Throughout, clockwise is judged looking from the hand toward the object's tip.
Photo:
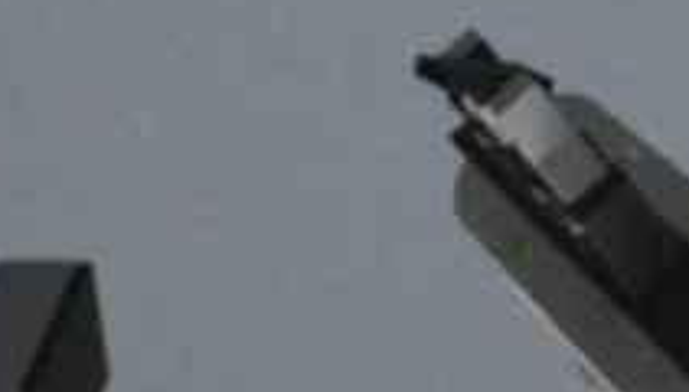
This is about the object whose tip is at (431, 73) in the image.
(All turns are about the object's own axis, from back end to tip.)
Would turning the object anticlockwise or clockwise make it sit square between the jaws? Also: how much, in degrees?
anticlockwise, 10 degrees
